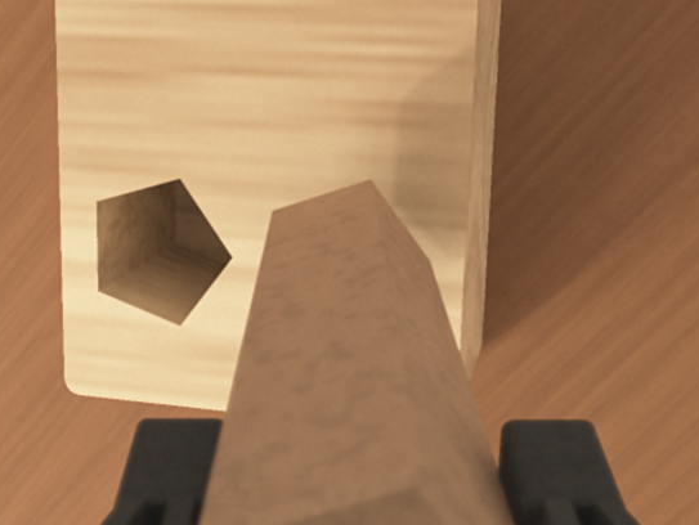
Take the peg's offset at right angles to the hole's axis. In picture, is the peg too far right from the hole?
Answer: Yes

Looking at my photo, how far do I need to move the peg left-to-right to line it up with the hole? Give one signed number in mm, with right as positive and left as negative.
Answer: -42.7 mm

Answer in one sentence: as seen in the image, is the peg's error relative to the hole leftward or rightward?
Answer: Its error is rightward.

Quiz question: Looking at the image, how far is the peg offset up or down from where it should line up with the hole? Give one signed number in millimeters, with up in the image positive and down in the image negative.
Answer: +3.5 mm

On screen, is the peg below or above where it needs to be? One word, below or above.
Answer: above

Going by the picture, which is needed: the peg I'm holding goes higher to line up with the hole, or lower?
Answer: lower

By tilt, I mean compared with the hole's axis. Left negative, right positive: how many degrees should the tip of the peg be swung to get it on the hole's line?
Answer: 13°

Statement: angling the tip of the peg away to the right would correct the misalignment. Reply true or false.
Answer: true
